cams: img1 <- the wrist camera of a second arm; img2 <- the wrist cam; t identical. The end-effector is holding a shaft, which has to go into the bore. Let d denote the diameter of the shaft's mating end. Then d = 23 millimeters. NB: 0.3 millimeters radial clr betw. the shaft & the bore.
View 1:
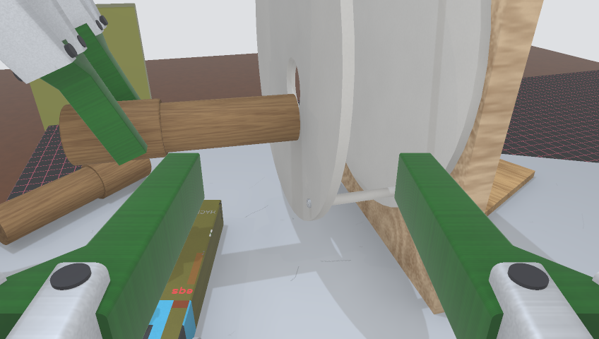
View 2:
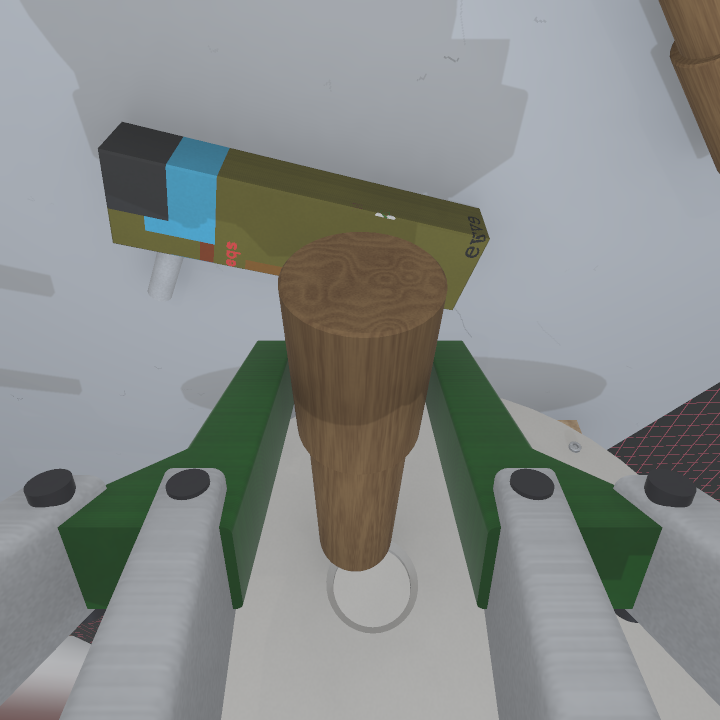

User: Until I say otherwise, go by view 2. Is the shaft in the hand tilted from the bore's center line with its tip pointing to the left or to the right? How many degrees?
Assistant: left, 1.0°
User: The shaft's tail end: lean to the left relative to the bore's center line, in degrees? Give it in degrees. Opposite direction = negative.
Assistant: -1.0
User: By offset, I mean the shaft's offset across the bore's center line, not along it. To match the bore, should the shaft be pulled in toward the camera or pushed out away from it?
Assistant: Pulled in
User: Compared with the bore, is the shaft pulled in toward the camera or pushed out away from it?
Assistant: Pushed out
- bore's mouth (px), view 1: (292, 86)
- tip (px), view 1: (294, 117)
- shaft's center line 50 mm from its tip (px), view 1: (190, 125)
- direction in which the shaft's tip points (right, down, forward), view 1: [0.97, -0.11, 0.21]
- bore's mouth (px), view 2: (372, 581)
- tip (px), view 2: (355, 534)
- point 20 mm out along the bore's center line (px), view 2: (373, 556)
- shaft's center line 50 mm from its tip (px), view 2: (357, 450)
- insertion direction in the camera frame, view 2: [0.00, 0.68, 0.73]
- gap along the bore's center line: 0.4 mm
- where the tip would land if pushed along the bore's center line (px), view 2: (355, 534)
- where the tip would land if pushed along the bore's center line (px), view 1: (295, 117)
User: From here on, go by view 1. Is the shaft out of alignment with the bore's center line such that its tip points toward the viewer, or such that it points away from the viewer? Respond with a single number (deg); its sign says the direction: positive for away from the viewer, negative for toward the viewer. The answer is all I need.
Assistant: -1.0
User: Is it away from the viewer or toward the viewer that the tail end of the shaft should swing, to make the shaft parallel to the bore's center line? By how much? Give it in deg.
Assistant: toward, 1.0°
